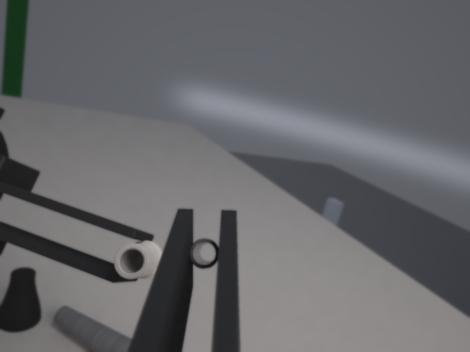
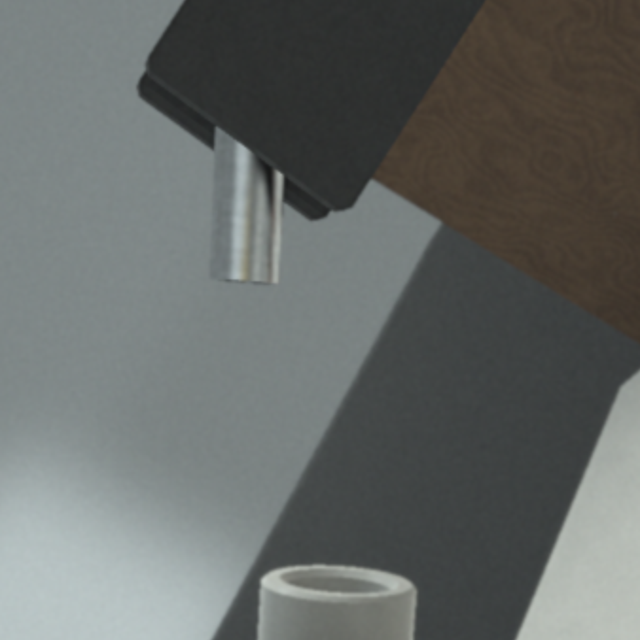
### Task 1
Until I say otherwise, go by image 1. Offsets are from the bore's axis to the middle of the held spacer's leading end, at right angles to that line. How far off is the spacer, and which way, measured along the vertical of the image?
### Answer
3.7 mm toward the top
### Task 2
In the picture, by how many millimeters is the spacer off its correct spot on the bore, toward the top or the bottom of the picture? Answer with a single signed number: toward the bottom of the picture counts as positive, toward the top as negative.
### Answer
-3.7 mm
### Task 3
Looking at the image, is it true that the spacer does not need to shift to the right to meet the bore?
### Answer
Yes
